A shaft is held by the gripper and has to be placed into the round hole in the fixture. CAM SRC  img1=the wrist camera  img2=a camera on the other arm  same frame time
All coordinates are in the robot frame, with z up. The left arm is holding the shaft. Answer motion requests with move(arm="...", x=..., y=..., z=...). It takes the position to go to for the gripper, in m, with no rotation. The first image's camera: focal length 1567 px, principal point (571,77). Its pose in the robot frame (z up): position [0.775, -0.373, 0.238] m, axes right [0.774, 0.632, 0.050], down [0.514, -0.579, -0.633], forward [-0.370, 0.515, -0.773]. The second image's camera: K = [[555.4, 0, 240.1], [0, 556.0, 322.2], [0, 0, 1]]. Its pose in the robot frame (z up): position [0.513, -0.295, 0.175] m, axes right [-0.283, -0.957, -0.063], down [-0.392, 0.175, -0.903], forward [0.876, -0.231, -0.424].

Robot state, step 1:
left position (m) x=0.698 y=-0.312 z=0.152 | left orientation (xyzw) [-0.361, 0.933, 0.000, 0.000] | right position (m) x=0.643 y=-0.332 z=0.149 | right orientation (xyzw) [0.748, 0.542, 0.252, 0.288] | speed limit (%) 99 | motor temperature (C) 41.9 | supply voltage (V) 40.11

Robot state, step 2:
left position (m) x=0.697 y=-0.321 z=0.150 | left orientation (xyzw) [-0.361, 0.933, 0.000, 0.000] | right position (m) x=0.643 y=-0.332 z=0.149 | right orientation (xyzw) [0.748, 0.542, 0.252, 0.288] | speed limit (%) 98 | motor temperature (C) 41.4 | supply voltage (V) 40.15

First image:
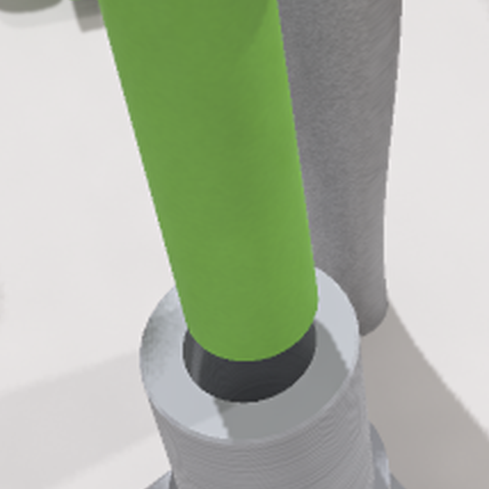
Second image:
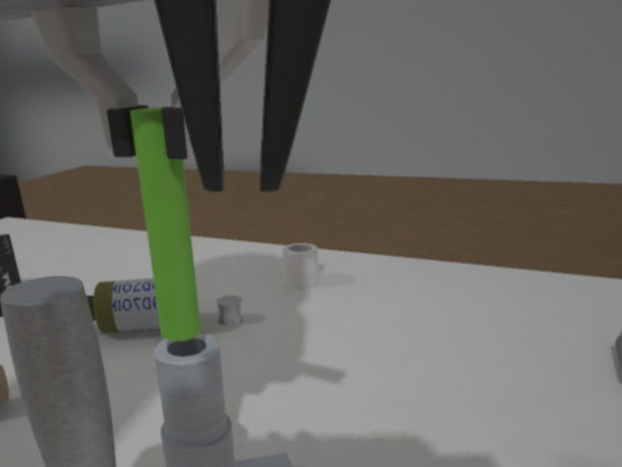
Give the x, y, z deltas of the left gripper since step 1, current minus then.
x=-0.001 y=-0.009 z=-0.002
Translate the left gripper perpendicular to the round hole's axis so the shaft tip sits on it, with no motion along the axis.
move(arm="left", x=0.697, y=-0.322, z=0.150)
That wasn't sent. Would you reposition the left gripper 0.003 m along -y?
move(arm="left", x=0.697, y=-0.324, z=0.150)
